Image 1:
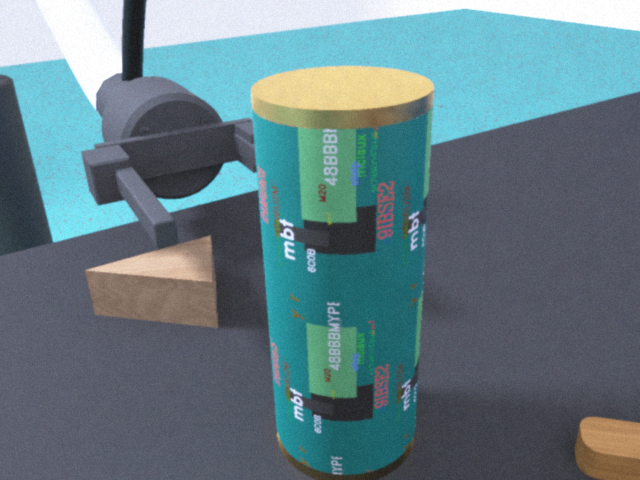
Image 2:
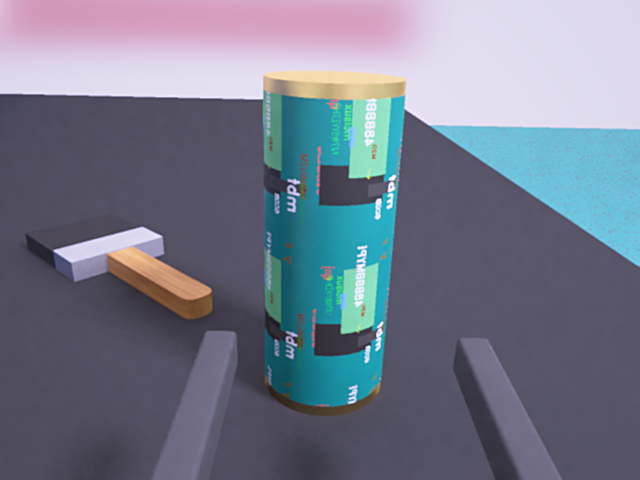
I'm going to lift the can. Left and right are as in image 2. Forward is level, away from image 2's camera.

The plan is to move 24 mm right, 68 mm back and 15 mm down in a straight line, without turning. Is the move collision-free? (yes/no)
yes
